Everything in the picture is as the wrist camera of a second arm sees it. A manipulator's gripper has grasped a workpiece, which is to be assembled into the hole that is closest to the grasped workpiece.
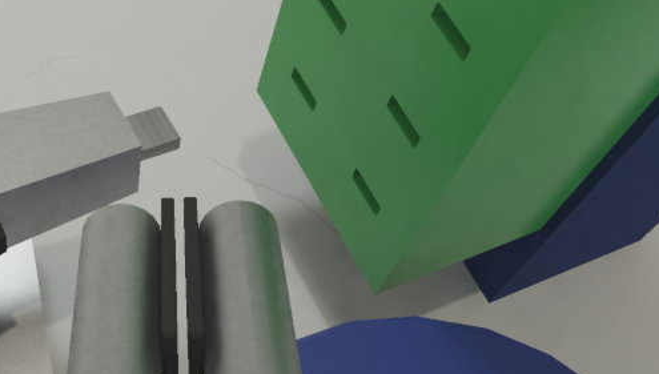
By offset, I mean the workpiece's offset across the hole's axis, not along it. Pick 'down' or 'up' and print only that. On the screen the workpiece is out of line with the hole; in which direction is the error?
up
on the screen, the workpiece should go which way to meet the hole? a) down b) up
a
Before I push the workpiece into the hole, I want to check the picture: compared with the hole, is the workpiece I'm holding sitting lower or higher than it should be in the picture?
higher
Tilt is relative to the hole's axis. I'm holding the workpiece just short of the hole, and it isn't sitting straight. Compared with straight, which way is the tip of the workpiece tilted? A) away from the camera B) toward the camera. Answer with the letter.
A
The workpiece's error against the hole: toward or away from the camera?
Toward
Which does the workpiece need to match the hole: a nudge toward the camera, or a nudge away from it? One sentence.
It needs a nudge away from the camera.
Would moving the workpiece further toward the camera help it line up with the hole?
No
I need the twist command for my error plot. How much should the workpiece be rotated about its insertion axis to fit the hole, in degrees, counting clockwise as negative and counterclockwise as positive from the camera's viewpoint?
-7.8°
